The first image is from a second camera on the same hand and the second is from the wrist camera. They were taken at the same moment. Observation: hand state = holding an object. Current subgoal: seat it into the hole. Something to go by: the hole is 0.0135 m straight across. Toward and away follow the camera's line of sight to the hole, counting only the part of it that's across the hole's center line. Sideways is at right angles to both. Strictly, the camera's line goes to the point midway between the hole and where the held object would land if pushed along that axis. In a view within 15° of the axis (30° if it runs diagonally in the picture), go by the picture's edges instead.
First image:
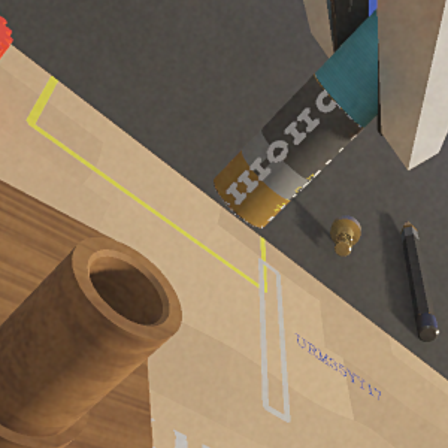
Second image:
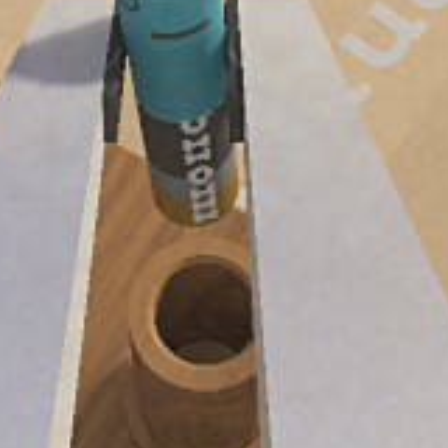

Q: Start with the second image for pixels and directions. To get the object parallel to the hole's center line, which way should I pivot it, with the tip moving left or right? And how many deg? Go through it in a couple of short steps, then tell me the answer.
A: Tip at (196, 189)
30 mm back along its center line: (175, 37)
If it were straight, that would be at (196, 53)
The difference has a component of 21.0 px left
At about 9.64 px/mm, that's 21.0 / 9.64 = 2.2 mm
Its top leans asin(2.2 / 30) = 4° that way, so its tip points right
Answer: left, 4°

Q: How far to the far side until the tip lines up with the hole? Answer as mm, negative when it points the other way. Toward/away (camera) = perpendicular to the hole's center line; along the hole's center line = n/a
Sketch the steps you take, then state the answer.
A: The second image: tip at (196, 189), hole at (205, 310)
The first image: tip at (238, 204), hole at (130, 287)
Let g be the gap along the axis, d the offset away from the second image's camera, and s the offset to the right in the second image
s ≈ -1.2 mm
In the second image it looks 13.7 mm out along the axis: 0.37 g + 0.93 d + 0.01 s = 13.7
In the first image it looks 20.7 mm out along the axis: 0.83 g + 0.48 d - 0.28 s = 20.7
Solving: g = 20.8 mm, d = 6.5 mm
Answer: -6.5

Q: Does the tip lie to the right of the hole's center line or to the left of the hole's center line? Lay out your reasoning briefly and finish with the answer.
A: Tip at (196, 189), hole at (205, 310)
Gap along the axis ≈ 20.7 mm
Pushed straight in, it lands at (196, 261)
Its miss has a component of 9.5 px left
Scale that way ≈ 7.64 px/mm
Offset = 9.5 / 7.64 = 1.2 mm
Answer: left

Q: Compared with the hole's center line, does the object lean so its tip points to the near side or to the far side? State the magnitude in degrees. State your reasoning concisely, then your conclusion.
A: Tip at (196, 189)
30 mm back along its center line: (175, 37)
If it were straight, that would be at (196, 53)
The difference has a component of 16.3 px to the far side
At about 8.22 px/mm, that's 16.3 / 8.22 = 2.0 mm
Its top leans asin(2.0 / 30) = 4° that way, so its tip points to the near side
Answer: near side, 4°
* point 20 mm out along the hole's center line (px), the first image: (213, 207)
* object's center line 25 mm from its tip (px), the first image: (352, 87)
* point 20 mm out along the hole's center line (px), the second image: (206, 243)
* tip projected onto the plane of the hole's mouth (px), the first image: (155, 282)

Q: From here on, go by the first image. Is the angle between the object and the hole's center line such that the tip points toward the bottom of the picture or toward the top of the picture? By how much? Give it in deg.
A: down, 2°

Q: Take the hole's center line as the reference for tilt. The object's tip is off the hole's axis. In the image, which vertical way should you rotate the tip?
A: Up
